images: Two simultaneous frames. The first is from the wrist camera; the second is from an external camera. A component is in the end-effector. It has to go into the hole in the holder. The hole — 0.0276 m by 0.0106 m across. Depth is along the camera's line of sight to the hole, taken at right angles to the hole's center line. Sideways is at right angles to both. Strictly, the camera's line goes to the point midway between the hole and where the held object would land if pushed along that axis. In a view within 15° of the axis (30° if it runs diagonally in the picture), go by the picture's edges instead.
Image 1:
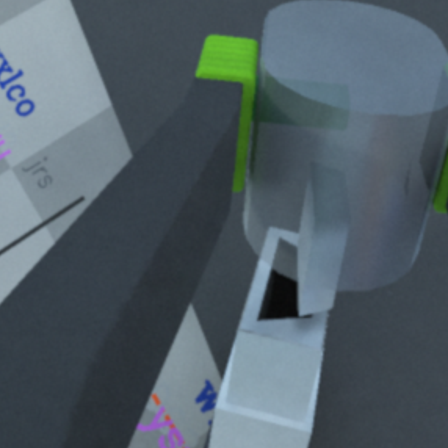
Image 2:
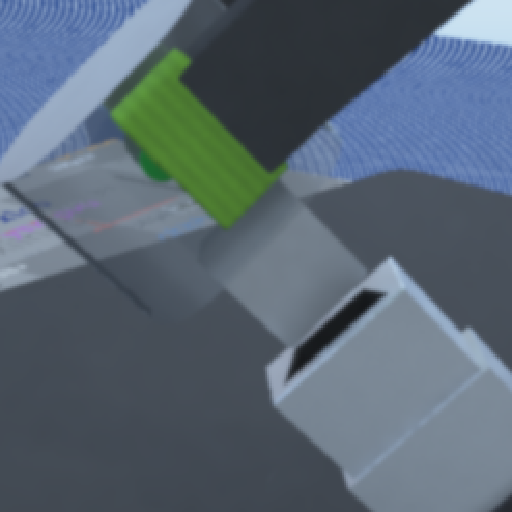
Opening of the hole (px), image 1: (292, 281)
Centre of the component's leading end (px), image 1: (313, 282)
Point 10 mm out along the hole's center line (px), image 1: (299, 250)
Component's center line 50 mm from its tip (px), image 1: (347, 101)
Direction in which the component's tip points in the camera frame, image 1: [-0.12, 0.88, 0.45]
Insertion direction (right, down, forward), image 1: [-0.15, 0.88, 0.46]
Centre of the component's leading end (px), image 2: (325, 306)
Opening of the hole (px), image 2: (332, 329)
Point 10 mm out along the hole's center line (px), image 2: (298, 296)
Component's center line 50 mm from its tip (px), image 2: (146, 128)
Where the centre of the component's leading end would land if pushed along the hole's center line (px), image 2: (334, 316)
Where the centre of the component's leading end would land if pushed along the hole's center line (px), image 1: (311, 290)
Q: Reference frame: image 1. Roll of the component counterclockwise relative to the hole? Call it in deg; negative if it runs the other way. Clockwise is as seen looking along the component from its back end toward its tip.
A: 9.4
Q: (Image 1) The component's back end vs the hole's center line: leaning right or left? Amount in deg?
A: Left, 2.0°
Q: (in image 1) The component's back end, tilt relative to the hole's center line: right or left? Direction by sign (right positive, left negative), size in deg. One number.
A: -2.0
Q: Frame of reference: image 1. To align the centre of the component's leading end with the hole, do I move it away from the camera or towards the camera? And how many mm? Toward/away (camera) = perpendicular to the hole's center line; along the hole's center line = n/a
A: Away, 1.5 mm
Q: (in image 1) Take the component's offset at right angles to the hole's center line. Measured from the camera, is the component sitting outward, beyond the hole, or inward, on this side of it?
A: Inward
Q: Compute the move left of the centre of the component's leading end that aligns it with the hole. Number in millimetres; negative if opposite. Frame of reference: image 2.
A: 2.5
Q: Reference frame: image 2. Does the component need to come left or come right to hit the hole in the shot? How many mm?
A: Left, 2.5 mm
